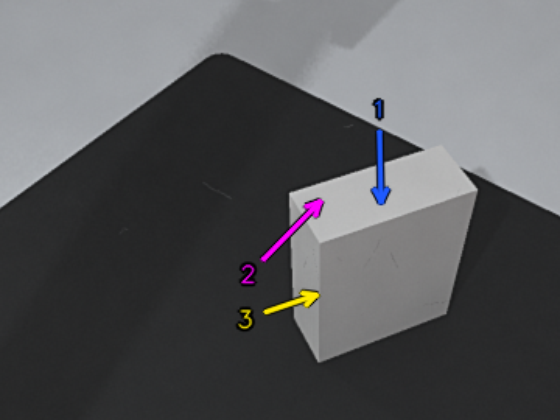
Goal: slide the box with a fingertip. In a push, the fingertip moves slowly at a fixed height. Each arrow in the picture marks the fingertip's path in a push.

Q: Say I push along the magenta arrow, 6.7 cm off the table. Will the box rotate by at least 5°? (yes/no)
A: yes
